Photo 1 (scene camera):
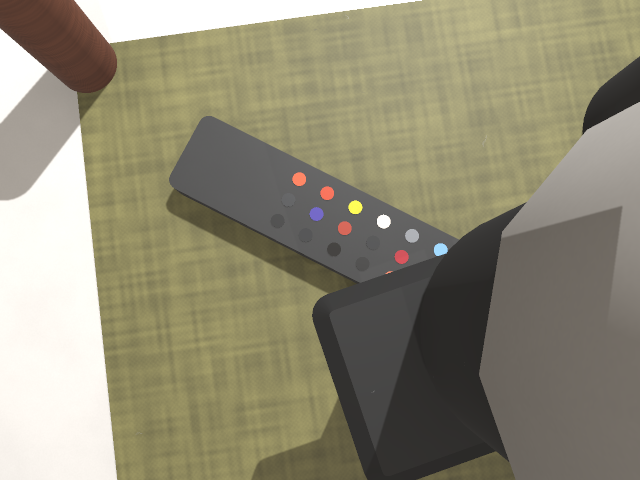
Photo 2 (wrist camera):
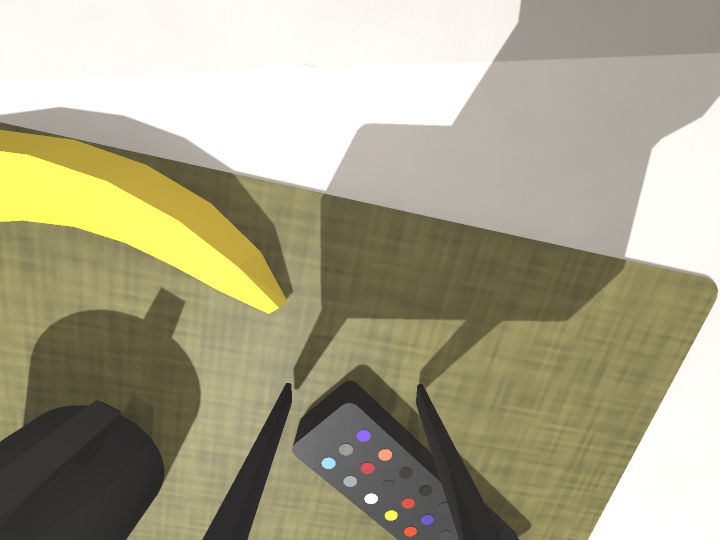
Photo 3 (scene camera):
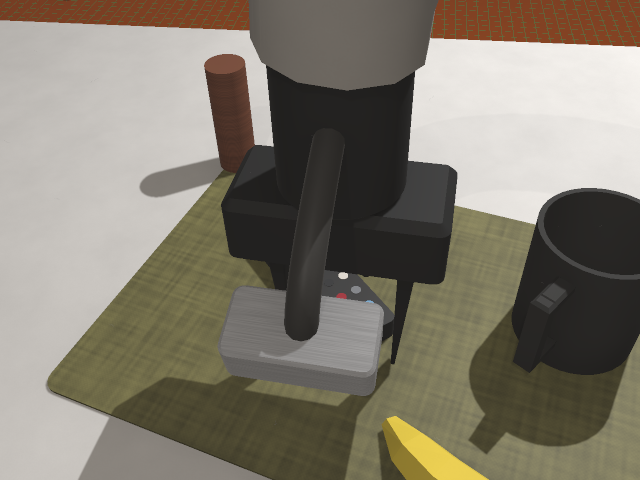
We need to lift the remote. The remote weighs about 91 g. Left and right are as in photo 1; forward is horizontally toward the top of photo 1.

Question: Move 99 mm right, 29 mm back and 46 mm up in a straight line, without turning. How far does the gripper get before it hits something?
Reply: All the way
